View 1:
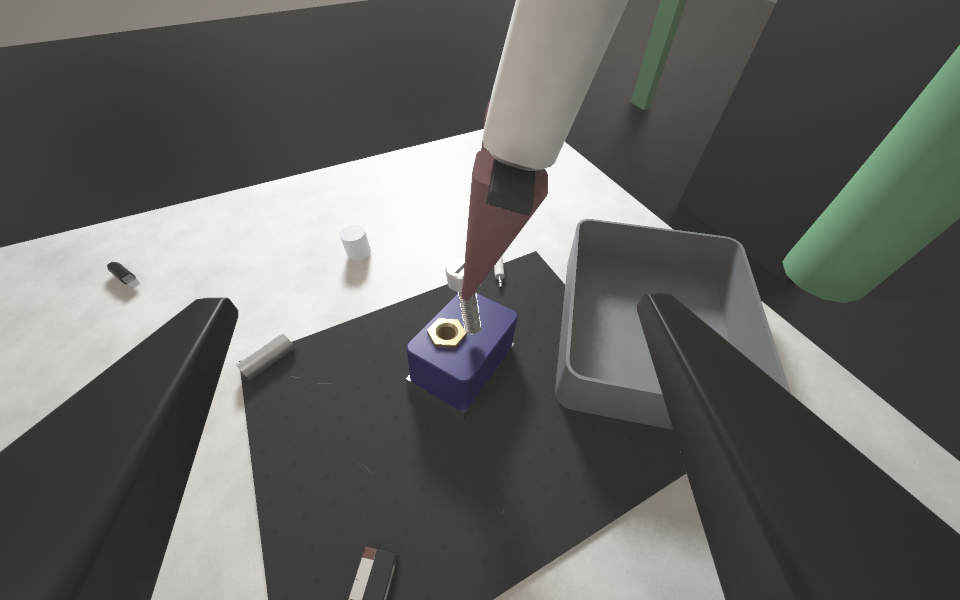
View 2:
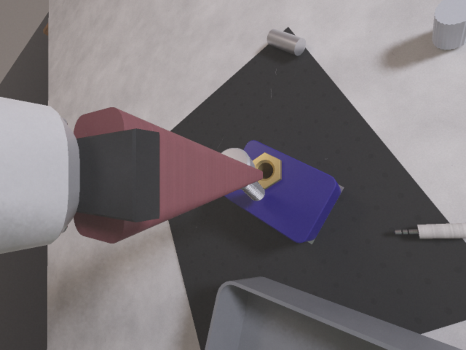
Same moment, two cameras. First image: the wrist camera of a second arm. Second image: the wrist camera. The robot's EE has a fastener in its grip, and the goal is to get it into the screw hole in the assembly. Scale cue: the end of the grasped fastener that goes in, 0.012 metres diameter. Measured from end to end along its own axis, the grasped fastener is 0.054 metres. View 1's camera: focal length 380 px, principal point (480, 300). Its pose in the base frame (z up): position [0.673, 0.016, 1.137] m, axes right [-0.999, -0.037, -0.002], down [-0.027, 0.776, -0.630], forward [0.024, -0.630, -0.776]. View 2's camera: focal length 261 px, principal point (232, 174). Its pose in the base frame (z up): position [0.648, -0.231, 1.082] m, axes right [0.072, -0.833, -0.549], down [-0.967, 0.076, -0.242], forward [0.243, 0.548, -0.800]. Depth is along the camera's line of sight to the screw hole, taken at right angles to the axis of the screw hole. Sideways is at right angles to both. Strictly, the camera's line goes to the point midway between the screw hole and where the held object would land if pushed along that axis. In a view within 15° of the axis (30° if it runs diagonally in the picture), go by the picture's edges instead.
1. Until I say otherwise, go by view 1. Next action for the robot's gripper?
Swing the fastener's rear end 10.0° right and 4.9° to the near side, pivoting on its tip. Move the fastener 18.8 mm left and 3.2 mm to the far side. Then guide it straight in.
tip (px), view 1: (473, 329)
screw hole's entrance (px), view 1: (446, 331)
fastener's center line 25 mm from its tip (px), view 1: (468, 302)
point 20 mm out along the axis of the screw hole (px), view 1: (447, 312)
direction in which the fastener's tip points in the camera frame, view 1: [0.11, 0.77, 0.63]
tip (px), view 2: (257, 193)
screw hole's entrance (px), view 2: (264, 170)
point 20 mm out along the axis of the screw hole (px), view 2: (254, 164)
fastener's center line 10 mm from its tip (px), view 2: (253, 189)
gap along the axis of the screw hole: 7.1 mm
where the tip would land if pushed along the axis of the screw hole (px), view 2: (260, 194)
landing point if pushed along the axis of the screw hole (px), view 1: (472, 335)
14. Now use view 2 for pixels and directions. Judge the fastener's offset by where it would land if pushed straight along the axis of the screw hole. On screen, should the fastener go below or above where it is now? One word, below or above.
above
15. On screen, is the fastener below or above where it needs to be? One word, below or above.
below
